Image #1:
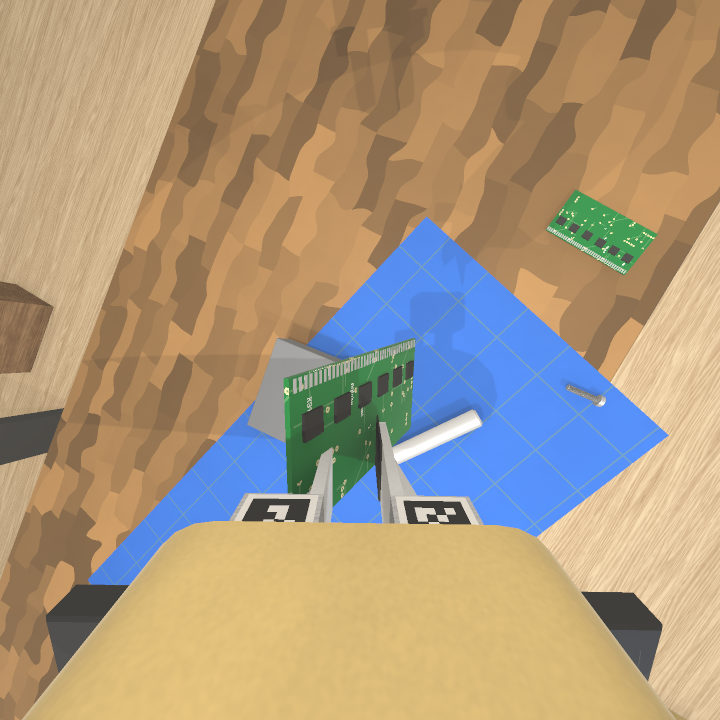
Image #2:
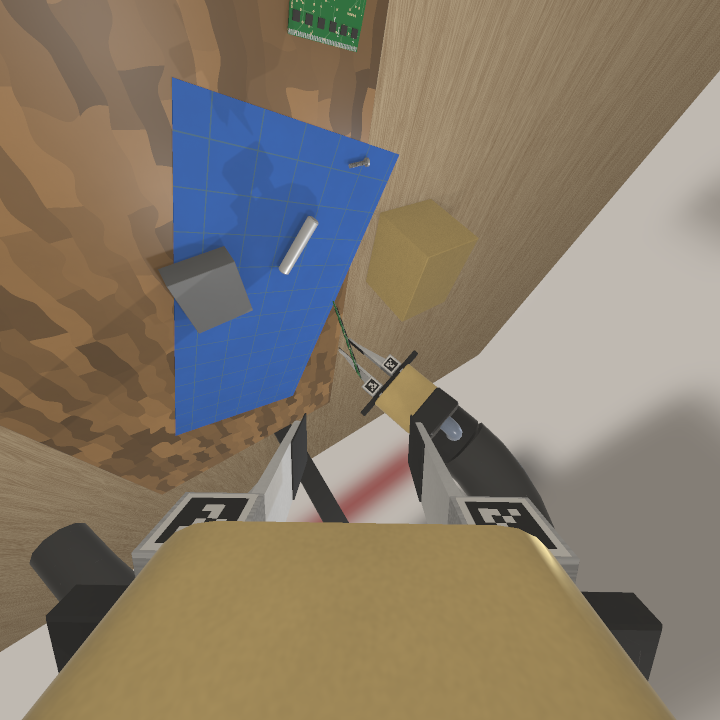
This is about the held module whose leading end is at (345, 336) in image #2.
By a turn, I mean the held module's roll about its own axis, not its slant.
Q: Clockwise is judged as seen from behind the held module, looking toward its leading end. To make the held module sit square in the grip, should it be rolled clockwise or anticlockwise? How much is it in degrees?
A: 30° clockwise

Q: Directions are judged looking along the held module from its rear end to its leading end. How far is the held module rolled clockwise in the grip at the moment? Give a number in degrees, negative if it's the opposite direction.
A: -30

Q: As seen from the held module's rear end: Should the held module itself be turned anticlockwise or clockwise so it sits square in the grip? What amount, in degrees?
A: 30° clockwise

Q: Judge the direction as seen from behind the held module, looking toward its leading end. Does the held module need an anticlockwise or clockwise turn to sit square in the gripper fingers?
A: Clockwise
